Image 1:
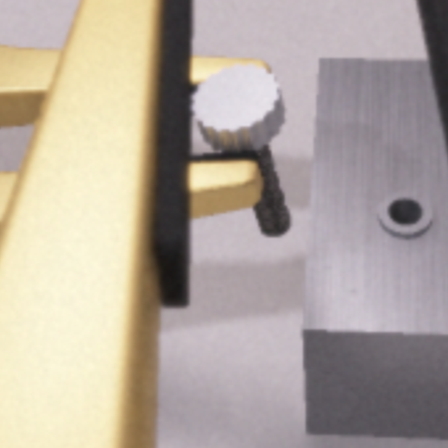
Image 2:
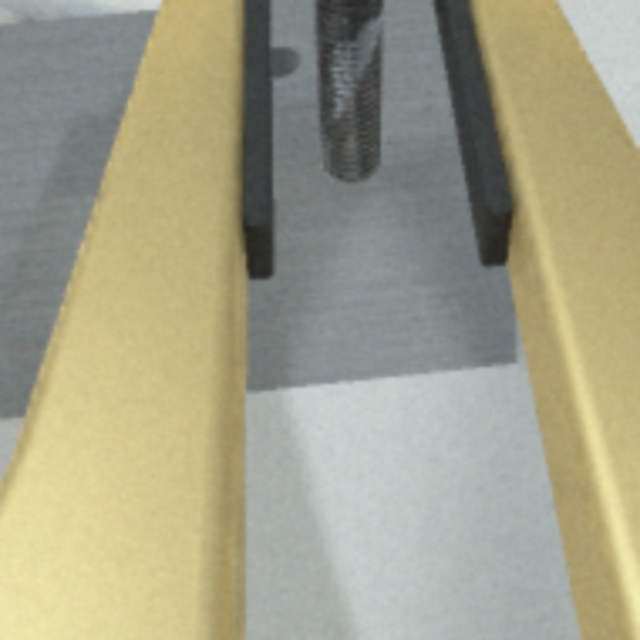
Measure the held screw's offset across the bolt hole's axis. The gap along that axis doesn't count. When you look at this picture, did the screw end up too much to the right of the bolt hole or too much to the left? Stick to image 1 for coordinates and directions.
left
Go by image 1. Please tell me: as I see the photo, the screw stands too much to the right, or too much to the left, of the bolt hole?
Too much to the left
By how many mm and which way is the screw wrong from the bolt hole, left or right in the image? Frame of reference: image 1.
31 mm left
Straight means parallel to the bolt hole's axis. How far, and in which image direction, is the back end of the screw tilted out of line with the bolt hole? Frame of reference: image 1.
9° to the left
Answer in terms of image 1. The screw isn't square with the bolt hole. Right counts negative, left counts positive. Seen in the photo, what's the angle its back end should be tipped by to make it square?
-9°
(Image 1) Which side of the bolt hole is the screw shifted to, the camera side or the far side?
The camera side, 8 mm.
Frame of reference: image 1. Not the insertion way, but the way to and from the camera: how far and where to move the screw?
8 mm farther from the camera
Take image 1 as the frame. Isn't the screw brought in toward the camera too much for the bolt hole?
Yes
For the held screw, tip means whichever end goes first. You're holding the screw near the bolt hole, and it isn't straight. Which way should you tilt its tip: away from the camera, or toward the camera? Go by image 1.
toward
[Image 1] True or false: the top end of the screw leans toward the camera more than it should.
True
